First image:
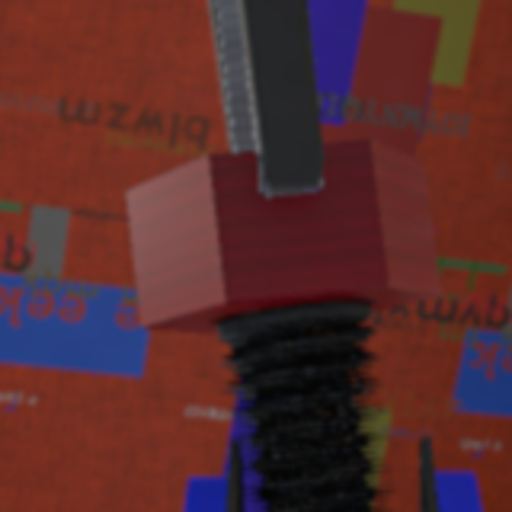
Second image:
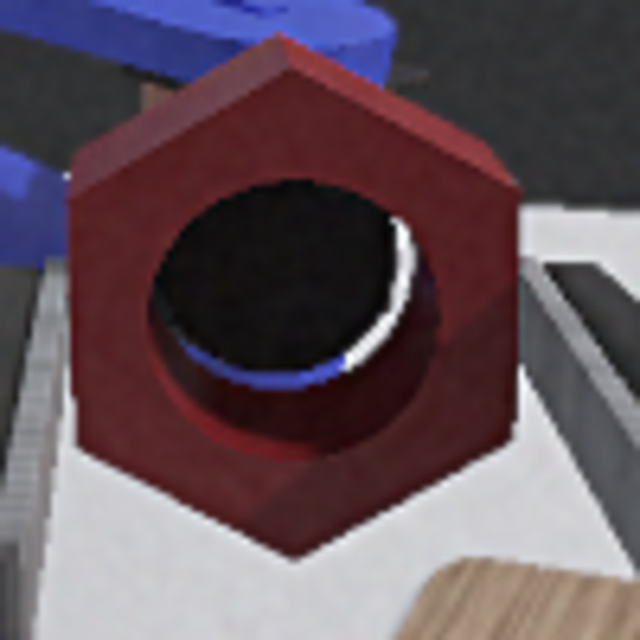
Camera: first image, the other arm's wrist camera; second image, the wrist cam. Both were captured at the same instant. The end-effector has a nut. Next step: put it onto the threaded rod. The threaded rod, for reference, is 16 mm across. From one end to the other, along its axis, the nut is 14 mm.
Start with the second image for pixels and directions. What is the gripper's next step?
It's lined up and straight, so slide it straight on.
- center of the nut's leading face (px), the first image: [293, 312]
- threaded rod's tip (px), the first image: [294, 314]
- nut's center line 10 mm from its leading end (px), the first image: [281, 212]
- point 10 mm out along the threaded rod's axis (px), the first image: [282, 213]
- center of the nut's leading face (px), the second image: [279, 262]
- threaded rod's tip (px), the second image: [278, 262]
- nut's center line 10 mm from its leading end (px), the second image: [289, 305]
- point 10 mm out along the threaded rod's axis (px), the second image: [288, 305]
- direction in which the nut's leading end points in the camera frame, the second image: [0.04, -0.24, 0.97]
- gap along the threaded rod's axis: 0.2 mm
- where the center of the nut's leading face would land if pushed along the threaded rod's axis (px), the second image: [279, 261]
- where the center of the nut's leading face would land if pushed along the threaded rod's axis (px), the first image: [294, 314]
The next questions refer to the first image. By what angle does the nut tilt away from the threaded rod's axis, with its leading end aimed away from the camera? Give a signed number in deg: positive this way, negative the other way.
0
